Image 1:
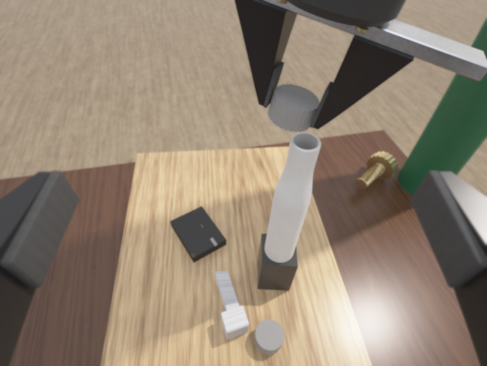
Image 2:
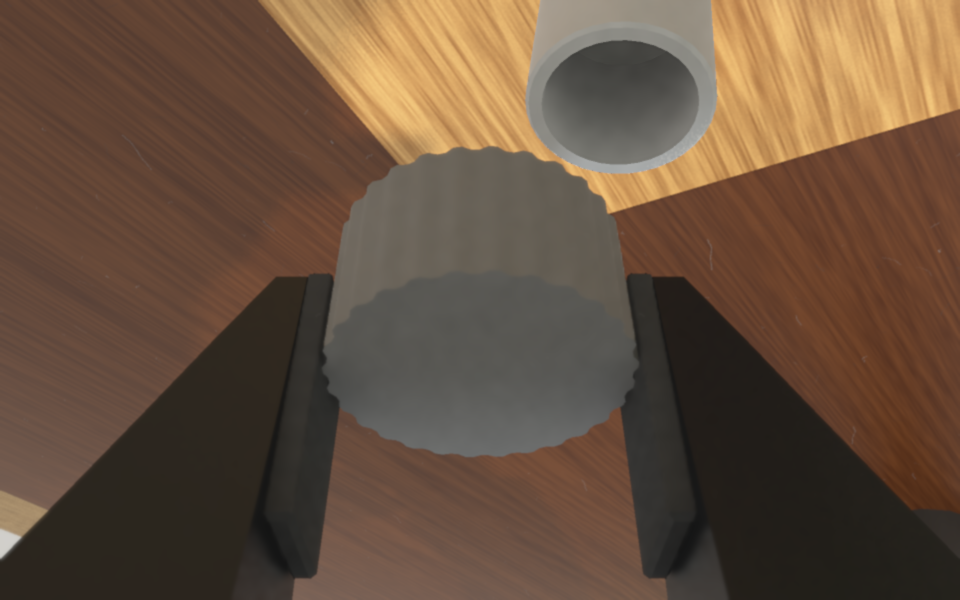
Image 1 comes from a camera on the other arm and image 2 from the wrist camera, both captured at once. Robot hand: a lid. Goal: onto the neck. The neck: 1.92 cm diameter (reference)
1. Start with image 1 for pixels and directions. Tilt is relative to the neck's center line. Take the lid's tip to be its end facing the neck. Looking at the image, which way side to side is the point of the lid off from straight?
Left
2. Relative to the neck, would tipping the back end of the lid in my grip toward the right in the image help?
No
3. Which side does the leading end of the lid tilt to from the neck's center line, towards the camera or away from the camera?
towards
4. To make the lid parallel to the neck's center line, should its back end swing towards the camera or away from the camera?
towards
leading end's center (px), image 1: (289, 117)
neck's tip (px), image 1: (305, 141)
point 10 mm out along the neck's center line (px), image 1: (309, 128)
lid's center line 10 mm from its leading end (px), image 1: (294, 103)
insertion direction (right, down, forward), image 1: [-0.05, 0.68, 0.73]
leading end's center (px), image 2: (480, 256)
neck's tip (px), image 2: (618, 107)
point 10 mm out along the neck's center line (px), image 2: (615, 176)
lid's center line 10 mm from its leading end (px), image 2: (480, 339)
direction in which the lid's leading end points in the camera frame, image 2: [0.00, -0.75, 0.66]
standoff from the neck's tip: 17 mm
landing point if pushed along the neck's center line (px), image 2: (501, 136)
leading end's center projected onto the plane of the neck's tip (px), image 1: (285, 140)
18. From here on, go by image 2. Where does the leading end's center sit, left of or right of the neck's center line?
left
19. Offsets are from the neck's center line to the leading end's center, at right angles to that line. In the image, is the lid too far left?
Yes
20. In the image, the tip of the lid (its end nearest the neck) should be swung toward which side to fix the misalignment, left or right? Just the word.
right
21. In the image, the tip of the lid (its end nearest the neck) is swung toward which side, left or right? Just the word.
left
